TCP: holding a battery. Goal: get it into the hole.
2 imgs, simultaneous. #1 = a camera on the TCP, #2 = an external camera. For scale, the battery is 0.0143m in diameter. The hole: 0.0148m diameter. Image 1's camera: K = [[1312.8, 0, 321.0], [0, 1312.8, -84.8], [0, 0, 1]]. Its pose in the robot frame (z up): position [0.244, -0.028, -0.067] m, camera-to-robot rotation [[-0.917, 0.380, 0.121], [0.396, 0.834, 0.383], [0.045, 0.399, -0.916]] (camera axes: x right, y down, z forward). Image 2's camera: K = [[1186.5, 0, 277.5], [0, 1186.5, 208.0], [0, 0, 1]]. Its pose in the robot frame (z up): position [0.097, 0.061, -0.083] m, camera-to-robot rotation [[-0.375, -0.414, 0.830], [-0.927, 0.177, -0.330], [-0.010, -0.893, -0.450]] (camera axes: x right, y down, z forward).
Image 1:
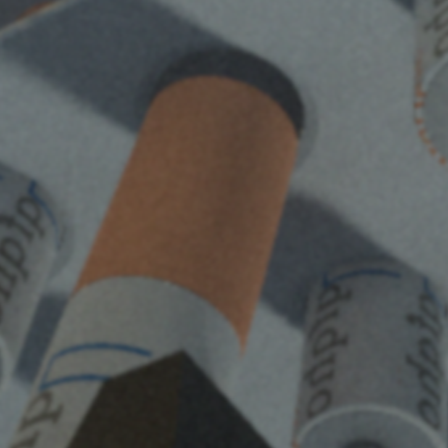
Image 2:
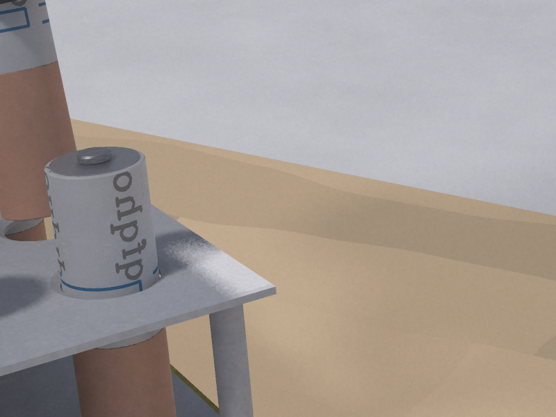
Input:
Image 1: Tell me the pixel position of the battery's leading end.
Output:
(222, 133)
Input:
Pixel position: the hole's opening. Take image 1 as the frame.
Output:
(226, 118)
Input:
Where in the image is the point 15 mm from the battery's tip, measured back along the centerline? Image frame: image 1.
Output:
(181, 254)
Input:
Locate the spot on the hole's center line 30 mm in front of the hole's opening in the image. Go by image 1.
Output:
(171, 360)
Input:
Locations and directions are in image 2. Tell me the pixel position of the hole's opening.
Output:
(47, 221)
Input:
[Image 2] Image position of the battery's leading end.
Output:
(44, 209)
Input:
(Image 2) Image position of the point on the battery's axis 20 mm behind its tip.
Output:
(18, 91)
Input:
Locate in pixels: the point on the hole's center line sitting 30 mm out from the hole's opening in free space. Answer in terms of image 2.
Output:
(20, 44)
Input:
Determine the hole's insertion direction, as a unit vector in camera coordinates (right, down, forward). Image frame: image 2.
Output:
[0.08, 0.94, 0.34]
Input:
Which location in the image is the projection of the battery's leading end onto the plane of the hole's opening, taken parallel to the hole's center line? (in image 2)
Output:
(46, 221)
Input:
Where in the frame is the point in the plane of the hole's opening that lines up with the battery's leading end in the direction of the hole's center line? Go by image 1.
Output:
(225, 119)
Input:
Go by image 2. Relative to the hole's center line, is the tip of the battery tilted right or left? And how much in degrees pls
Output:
4° right
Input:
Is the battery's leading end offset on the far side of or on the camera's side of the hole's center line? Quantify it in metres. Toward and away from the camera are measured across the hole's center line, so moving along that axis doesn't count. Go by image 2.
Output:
0.0001 m to the far side
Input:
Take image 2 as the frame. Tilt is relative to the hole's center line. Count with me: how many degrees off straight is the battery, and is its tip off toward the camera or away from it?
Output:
7 degrees, toward the camera.
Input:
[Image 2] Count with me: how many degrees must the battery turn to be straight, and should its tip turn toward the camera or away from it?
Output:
7 degrees, away from the camera.
